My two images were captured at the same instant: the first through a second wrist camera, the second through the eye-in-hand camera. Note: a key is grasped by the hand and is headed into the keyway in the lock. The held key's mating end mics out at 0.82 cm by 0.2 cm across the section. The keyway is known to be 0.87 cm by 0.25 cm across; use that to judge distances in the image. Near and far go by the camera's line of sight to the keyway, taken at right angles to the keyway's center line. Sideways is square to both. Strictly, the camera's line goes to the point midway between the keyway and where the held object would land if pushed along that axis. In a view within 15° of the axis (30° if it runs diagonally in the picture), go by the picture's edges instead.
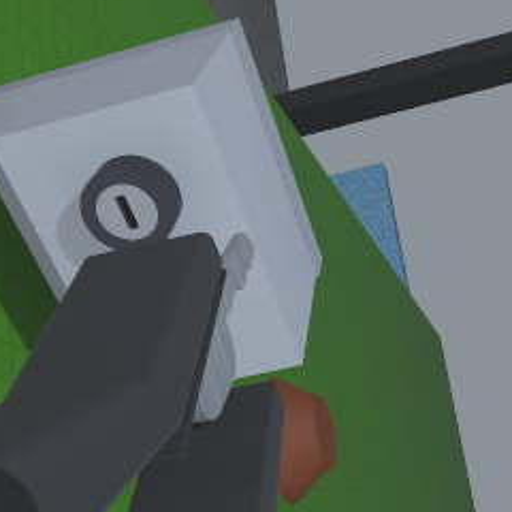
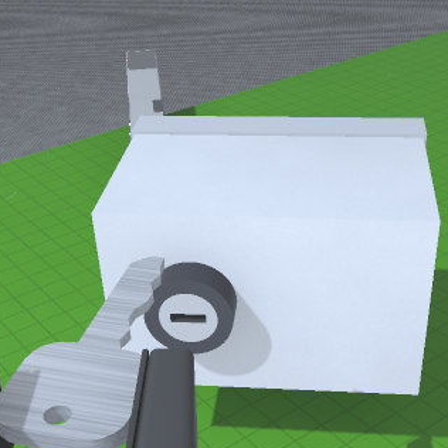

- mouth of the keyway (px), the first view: [127, 212]
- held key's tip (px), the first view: [248, 247]
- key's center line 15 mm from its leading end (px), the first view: [231, 278]
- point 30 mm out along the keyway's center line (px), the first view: [83, 279]
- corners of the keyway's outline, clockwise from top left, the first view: [114, 197], [124, 194], [139, 227], [129, 229]
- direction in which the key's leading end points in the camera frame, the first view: [0.07, -0.38, 0.92]
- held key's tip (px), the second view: [158, 261]
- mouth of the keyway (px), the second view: [188, 318]
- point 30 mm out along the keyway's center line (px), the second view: [165, 401]
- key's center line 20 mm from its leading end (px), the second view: [119, 324]
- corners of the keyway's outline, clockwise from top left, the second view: [169, 313], [205, 314], [206, 323], [170, 321]
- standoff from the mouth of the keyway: 29.6 mm
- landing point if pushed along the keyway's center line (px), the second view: [184, 189]
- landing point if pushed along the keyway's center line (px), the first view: [268, 184]
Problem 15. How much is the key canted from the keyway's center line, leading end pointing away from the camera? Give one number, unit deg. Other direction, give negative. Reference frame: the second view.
-3
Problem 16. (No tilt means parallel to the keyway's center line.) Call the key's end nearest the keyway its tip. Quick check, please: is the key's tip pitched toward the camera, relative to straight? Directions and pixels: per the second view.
Yes
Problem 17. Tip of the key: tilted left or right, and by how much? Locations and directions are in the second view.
Right by 7°
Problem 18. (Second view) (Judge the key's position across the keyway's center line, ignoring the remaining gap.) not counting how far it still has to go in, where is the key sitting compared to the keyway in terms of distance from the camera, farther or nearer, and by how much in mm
nearer, 32.7 mm
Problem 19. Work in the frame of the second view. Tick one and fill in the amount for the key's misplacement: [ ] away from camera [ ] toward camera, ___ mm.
Toward camera, 32.7 mm
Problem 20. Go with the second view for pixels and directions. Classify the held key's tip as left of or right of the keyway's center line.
left
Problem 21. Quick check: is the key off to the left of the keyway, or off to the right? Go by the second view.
It's off to the left.
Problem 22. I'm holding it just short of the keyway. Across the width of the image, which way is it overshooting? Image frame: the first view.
To the right.
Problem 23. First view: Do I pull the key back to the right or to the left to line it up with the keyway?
left
